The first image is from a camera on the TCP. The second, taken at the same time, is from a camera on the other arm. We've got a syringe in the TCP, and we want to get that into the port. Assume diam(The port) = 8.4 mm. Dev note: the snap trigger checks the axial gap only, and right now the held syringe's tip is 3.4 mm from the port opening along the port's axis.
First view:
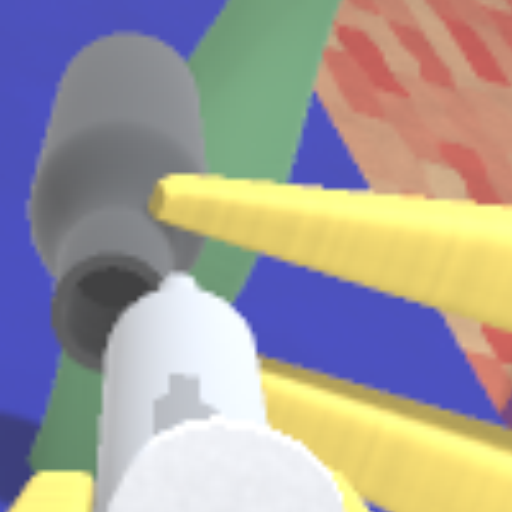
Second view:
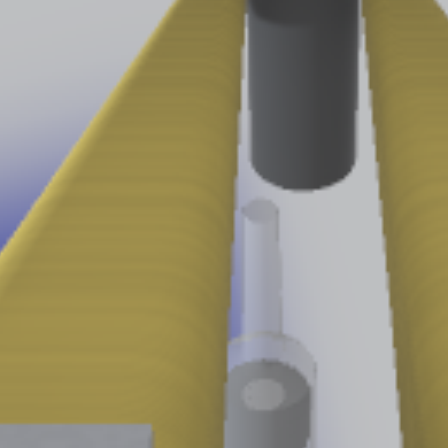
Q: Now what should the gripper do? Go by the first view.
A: Shift the syringe 5.8 mm to the left and 2.6 mm toward the bottom of the picture. Then slide it straight in.
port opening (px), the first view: [112, 314]
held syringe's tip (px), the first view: [178, 294]
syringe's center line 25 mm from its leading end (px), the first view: [181, 365]
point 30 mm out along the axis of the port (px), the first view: [105, 403]
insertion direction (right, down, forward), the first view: [0.01, -0.31, 0.95]
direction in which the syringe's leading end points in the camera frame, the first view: [0.01, -0.31, 0.95]
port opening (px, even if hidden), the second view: [303, 155]
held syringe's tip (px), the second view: [260, 210]
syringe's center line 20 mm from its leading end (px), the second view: [262, 347]
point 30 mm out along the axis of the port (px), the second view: [302, 356]
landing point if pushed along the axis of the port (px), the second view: [260, 185]
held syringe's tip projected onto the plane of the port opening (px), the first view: [177, 285]
